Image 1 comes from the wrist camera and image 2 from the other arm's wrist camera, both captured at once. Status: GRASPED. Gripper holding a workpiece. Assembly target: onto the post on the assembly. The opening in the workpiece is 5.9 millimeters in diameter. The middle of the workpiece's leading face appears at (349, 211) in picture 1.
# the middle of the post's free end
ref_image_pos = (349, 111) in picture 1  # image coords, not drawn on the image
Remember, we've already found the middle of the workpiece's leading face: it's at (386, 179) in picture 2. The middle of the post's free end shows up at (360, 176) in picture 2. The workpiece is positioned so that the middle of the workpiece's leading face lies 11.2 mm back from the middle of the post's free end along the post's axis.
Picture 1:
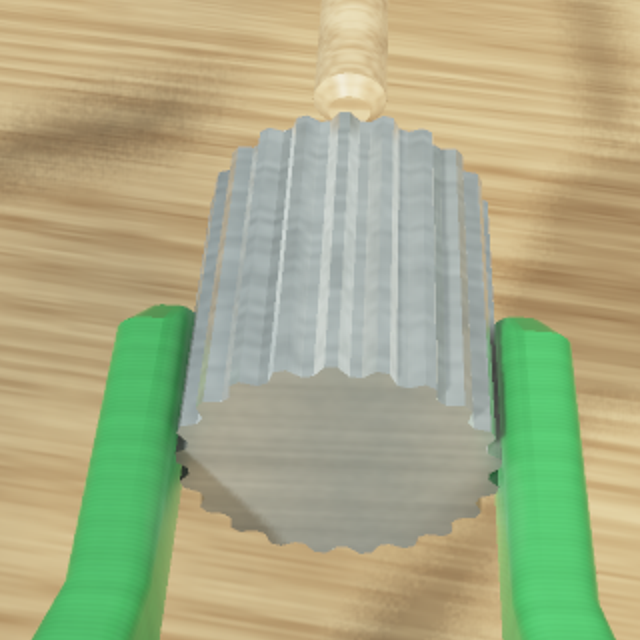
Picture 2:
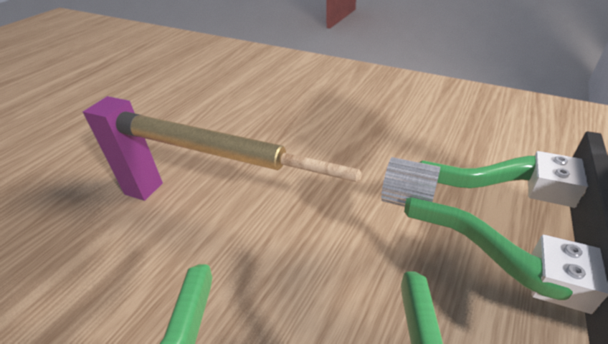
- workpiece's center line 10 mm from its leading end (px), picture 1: (343, 331)
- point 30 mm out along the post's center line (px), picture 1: (330, 470)
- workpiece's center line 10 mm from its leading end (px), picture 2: (411, 184)
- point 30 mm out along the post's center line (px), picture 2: (432, 192)
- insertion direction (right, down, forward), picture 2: [-0.92, -0.21, 0.33]
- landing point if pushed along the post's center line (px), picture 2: (360, 173)
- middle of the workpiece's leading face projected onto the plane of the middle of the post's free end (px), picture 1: (354, 98)
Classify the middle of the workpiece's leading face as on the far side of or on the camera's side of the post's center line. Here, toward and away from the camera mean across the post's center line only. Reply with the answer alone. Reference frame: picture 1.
camera's side
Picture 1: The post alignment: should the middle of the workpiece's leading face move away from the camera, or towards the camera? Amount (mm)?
1.4 mm away
